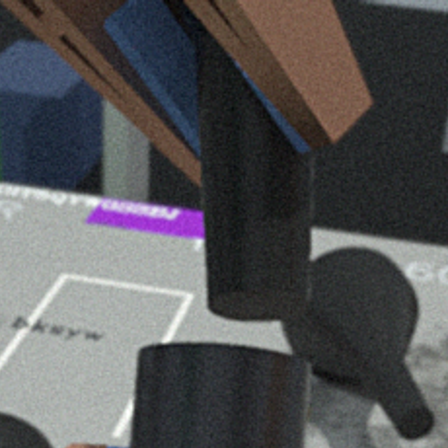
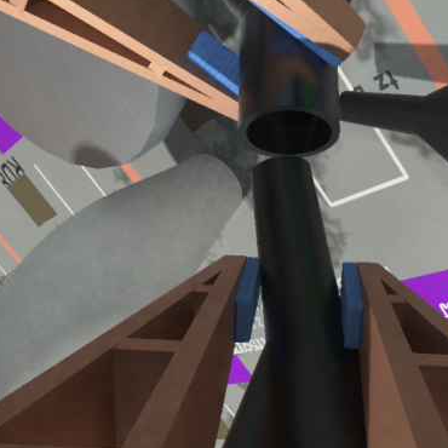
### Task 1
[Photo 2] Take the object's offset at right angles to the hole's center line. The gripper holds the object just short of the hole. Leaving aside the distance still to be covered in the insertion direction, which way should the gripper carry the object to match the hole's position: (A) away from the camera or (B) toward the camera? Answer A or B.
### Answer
B
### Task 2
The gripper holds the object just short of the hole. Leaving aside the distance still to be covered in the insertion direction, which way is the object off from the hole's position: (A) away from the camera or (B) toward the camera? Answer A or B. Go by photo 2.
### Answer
A
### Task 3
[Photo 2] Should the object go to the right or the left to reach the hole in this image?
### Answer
The right
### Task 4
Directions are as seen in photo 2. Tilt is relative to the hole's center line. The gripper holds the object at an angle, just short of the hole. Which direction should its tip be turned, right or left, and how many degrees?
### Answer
Right, 8 degrees
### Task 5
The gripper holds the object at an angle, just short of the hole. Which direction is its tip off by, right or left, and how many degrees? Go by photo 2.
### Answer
Left, 8 degrees
